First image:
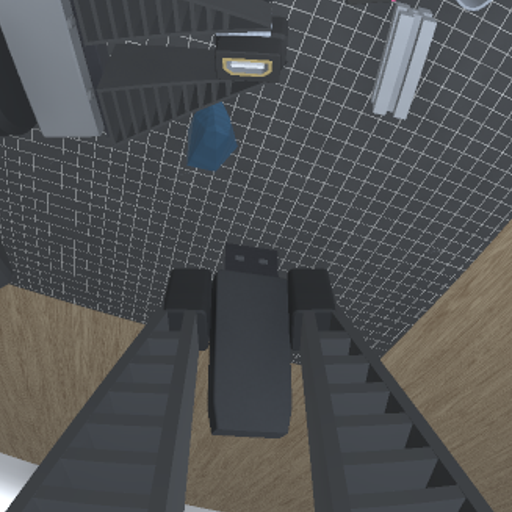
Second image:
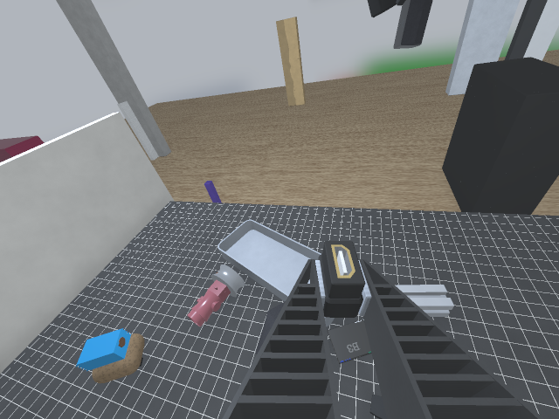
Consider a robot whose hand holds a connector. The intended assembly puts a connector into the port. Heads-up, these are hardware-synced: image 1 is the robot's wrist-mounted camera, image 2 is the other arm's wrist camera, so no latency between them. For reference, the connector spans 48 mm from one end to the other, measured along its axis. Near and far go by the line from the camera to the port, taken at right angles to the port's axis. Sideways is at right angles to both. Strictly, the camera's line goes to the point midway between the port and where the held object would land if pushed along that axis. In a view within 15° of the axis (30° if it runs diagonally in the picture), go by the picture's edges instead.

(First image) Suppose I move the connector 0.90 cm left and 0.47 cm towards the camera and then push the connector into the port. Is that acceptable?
Not yet. Tilt the connector's tail end 6.2° left, pivoting on its tip. Turn it 15.4° counterclockwise, as seen from its tail end. Then make that move, and slide it straight in.
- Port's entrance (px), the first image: (247,67)
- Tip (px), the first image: (249,250)
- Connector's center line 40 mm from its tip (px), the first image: (249,398)
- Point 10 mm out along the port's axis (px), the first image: (243,85)
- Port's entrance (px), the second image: (343,260)
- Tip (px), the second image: (406,47)
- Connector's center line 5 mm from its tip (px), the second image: (412,20)
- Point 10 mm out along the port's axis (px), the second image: (347,243)
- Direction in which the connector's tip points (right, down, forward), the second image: [0.00, 0.84, 0.54]
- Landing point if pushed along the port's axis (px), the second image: (352,244)
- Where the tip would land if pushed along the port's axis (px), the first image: (271,81)
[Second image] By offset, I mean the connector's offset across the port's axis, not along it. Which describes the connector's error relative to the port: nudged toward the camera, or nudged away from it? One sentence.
It's nudged away from the camera.
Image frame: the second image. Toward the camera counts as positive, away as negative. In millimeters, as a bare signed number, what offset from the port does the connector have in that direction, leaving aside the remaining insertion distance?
-9.9
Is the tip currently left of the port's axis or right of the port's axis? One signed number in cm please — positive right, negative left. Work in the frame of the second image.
0.20
